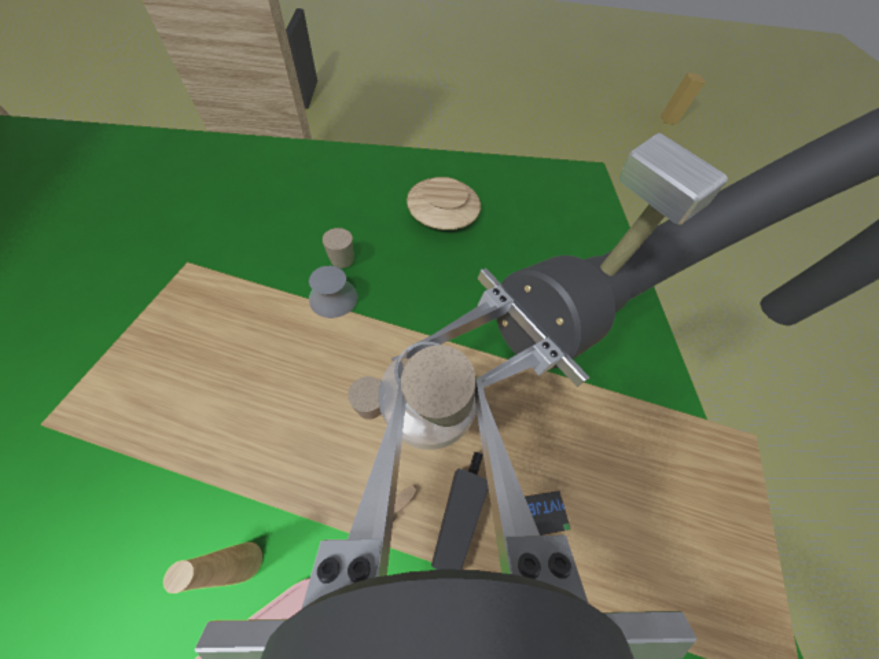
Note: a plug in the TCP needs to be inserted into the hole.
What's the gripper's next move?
Tilt the plug's back end 7 deg right, pivoting on its leading end. Shift the plug 11 mm left and 20 mm to the far side. Then guide it straight in.
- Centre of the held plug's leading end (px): (447, 400)
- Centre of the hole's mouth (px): (426, 369)
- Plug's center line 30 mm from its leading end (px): (439, 384)
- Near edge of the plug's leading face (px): (449, 426)
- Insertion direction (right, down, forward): [0.01, 0.45, 0.89]
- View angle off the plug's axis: 16 deg
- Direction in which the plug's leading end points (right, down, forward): [0.14, 0.44, 0.89]
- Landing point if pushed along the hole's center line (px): (447, 402)
